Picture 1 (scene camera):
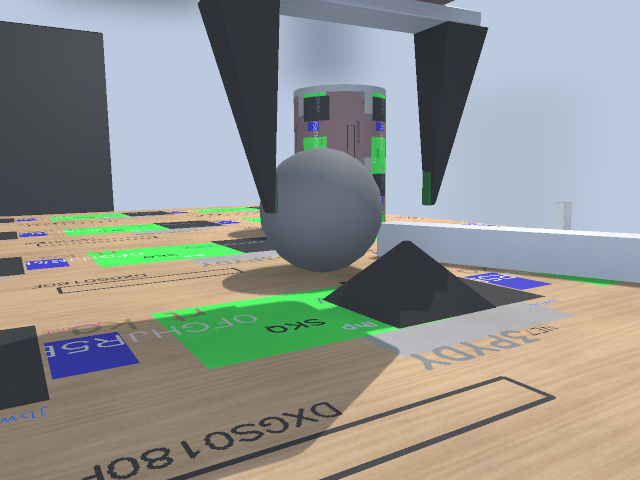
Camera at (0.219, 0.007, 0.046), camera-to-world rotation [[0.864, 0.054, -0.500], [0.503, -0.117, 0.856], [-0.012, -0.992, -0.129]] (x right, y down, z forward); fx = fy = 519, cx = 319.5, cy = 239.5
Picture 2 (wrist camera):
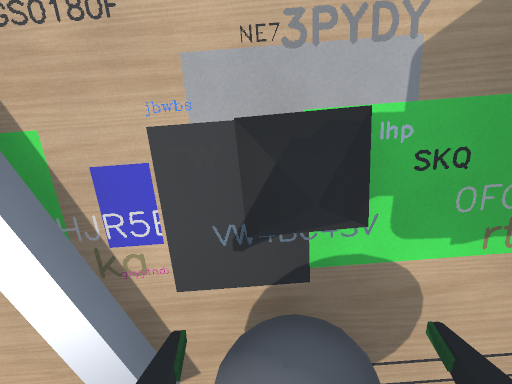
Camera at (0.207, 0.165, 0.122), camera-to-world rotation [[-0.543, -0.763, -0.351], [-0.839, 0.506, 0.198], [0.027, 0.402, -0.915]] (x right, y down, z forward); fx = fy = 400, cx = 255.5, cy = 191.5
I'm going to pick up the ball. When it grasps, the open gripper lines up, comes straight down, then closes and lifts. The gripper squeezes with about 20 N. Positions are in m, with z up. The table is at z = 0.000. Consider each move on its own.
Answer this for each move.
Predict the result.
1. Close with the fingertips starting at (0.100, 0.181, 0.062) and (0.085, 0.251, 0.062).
The fingers miss it, and close on air.
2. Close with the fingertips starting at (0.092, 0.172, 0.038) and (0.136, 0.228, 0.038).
It slips out as the fingers close.
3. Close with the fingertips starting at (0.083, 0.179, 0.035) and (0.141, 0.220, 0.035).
It slips out as the fingers close.
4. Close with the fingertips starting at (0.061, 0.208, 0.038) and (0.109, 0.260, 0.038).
It slips out as the fingers close.
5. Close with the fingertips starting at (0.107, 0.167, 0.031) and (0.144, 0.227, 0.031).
The fingers miss it, and close on air.
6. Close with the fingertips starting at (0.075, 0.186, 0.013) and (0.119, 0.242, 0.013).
It's held firmly, and lifts cleanly.
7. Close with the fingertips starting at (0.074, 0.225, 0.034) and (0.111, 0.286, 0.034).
A finger hits the ball on the way in.
